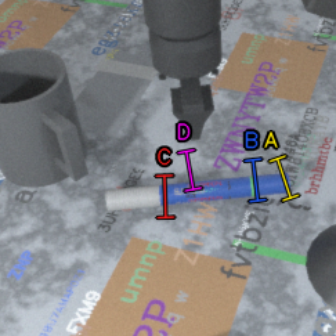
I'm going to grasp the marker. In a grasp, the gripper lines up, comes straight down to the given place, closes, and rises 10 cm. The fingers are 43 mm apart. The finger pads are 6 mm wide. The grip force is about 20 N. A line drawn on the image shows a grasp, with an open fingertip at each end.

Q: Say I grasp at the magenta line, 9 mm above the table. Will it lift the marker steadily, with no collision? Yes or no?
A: No
